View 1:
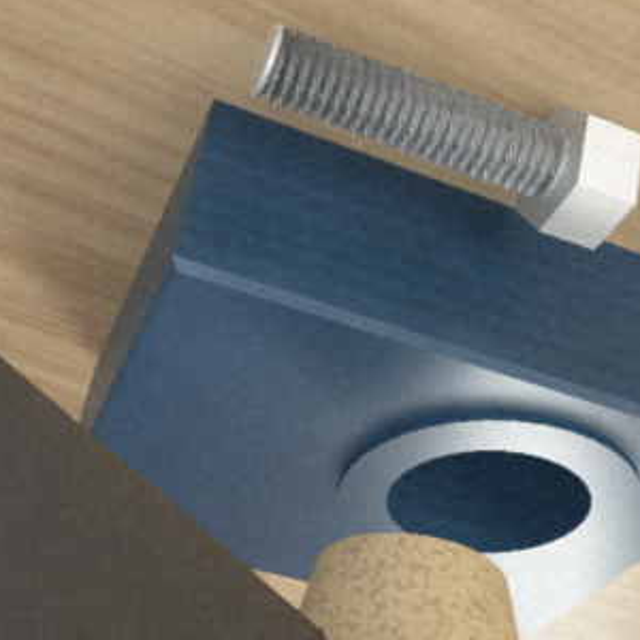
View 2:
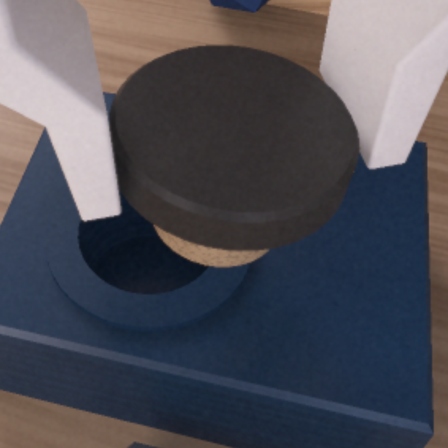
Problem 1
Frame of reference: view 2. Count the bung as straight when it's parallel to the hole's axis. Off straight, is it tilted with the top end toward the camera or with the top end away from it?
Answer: Top away

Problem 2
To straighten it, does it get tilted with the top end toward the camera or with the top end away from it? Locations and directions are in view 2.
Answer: Top toward

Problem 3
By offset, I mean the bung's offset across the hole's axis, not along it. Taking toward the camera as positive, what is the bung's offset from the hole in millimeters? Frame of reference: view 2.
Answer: 5 mm

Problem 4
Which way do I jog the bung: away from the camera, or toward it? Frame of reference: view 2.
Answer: away

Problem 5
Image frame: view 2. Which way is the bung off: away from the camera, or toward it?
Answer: toward

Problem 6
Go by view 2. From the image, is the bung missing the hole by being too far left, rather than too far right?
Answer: No

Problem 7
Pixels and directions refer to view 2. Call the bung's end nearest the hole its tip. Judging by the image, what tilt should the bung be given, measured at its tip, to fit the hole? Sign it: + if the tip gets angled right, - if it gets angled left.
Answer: 4°

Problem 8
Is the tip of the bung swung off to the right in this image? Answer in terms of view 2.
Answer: No.
